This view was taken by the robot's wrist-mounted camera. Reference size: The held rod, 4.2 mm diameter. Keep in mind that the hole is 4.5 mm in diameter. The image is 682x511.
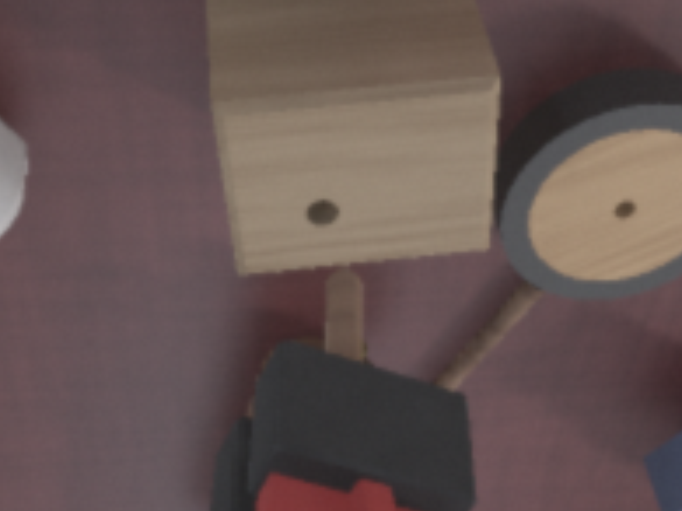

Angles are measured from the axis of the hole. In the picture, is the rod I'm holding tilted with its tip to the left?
No
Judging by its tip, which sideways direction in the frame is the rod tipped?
Right
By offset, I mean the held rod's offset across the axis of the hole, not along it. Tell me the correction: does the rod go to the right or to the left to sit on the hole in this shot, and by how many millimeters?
To the left, 2 millimeters
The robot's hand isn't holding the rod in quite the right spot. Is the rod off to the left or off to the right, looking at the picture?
It's off to the right.
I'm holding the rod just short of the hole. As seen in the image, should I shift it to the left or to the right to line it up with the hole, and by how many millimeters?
To the left, 2 mm
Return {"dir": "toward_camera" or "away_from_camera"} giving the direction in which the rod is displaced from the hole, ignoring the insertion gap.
{"dir": "toward_camera"}
